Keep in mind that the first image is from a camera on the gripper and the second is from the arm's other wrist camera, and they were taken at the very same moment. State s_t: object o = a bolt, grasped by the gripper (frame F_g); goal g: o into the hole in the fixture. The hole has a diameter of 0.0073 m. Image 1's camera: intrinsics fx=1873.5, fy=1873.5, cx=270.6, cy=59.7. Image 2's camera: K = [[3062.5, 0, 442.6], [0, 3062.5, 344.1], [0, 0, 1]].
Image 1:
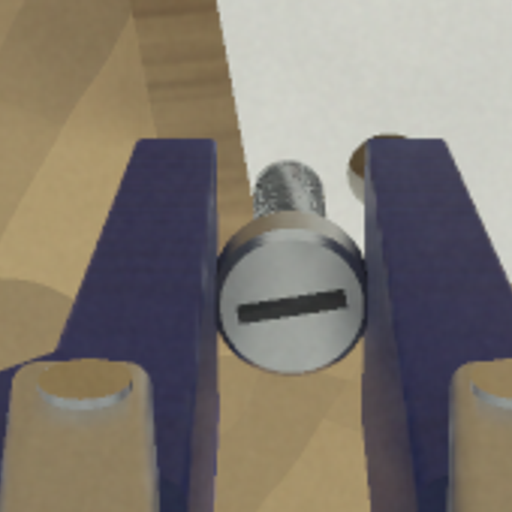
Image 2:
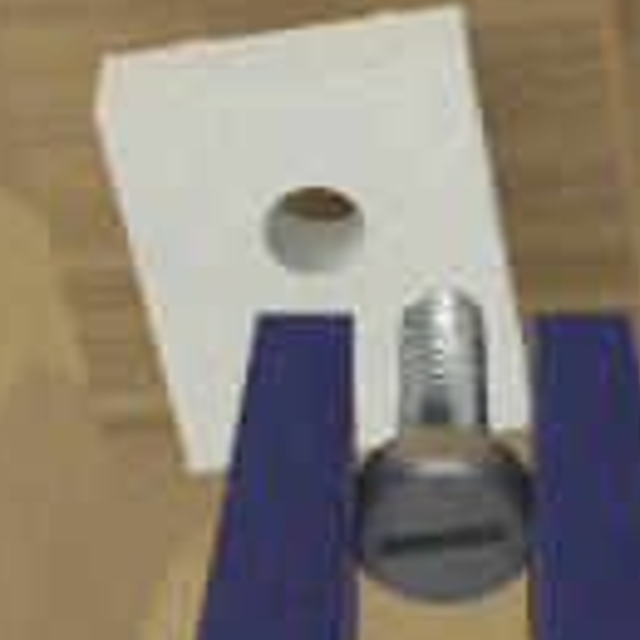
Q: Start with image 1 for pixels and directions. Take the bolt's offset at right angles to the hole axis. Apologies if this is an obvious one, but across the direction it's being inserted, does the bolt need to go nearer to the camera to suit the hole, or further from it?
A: further

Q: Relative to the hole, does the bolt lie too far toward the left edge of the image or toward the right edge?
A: It lies too far toward the left edge.
